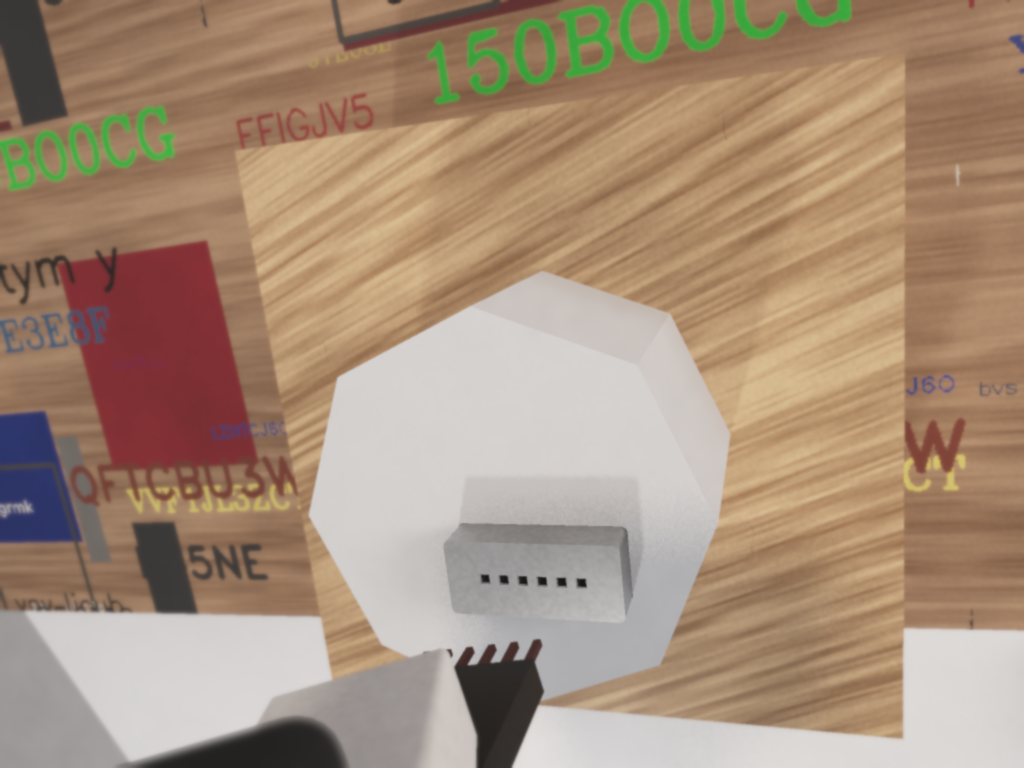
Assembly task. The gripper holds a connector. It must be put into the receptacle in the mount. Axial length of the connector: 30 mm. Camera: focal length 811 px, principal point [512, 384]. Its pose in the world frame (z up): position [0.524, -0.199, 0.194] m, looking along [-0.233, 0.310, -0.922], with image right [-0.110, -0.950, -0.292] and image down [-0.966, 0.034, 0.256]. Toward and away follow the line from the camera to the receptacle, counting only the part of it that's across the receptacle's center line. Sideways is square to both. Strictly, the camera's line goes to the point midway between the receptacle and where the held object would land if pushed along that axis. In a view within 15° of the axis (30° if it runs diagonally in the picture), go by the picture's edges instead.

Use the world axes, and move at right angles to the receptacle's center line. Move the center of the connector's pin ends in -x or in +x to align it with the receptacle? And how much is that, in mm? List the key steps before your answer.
Move right ≈ 1.2 mm, along [-0.54, -0.84, 0.00]
Move away from the camera ≈ 2.0 mm, along [-0.84, 0.54, 0.00]
x: 1.2 × -0.54 + 2.0 × -0.84 = -2.3 mm
Answer: -x, 2.3 mm

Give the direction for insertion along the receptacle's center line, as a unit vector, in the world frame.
[0.00, 0.00, -1.00]

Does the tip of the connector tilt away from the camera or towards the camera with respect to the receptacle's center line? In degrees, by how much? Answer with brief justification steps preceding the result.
Tip at [481, 648]
10 mm back along its center line: [446, 708]
If it were straight, that would be at [446, 708]
The difference has a component of 0.0 px towards the camera
At about 8.53 px/mm, that's 0.0 / 8.53 = 0.0 mm
Its back end leans asin(0.0 / 10) = 0° that way
Answer: 0 deg

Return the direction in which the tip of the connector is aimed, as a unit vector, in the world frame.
[0.00, 0.00, -1.00]

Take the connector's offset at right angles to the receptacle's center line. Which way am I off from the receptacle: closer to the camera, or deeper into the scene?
Closer to the camera.

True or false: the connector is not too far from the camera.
True

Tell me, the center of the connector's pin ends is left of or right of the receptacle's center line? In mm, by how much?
left, 1.2 mm

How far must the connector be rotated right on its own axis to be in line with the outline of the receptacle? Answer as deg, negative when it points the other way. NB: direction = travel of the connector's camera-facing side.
11

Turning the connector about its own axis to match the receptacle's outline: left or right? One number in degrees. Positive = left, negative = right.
-11

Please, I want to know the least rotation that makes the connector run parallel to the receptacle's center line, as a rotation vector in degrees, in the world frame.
[0, 0, 0]
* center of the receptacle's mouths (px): [532, 581]
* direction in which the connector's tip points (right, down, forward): [0.29, -0.26, 0.92]
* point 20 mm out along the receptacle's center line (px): [480, 674]
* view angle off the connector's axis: 38 deg
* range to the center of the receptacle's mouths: 10.5 cm

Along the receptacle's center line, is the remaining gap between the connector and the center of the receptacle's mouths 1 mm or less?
no
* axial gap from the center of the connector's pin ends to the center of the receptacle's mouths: 19.0 mm
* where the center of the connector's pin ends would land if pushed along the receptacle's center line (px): [531, 564]
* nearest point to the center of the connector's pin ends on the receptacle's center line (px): [483, 668]
